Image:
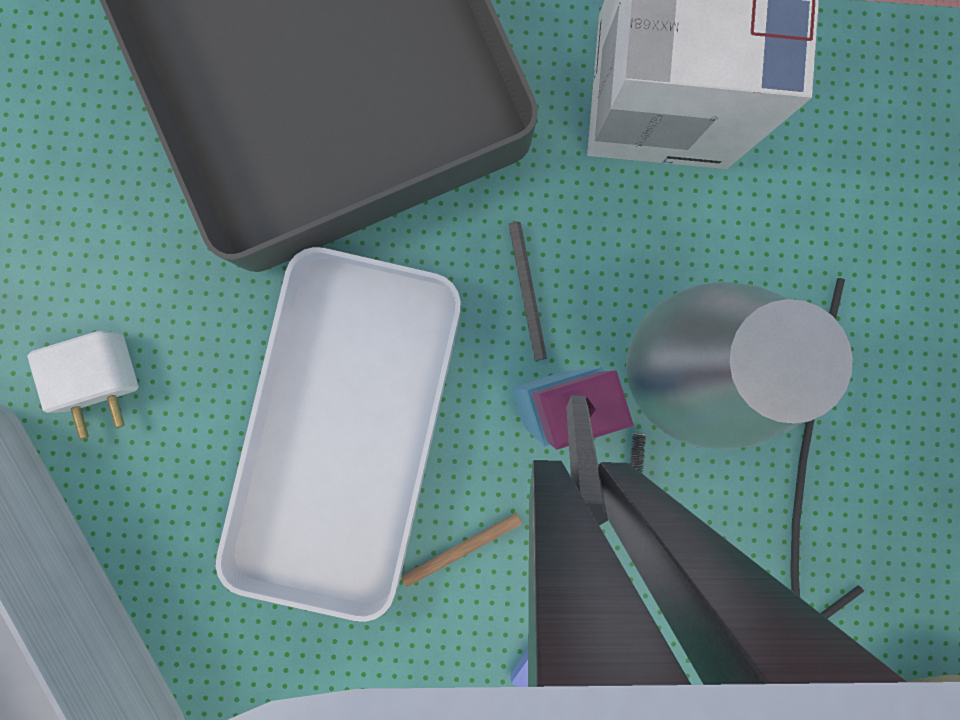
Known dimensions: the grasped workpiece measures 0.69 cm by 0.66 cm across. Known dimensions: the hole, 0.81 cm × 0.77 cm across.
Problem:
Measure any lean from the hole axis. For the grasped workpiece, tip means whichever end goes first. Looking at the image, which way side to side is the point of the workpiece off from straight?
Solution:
Right
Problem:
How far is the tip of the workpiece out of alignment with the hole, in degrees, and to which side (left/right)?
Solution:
8 degrees, right
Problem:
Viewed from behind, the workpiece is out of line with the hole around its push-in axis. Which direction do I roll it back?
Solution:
Counterclockwise
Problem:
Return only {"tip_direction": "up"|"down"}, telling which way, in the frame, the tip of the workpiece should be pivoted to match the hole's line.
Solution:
{"tip_direction": "down"}
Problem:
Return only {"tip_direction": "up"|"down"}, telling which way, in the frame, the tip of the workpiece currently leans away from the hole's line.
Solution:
{"tip_direction": "up"}
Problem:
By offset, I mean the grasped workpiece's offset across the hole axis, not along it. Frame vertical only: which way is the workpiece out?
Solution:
Toward the top
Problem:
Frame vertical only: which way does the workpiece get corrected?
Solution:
Toward the bottom
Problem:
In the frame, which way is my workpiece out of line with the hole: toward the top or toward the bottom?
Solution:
top
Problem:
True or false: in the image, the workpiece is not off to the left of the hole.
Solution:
False
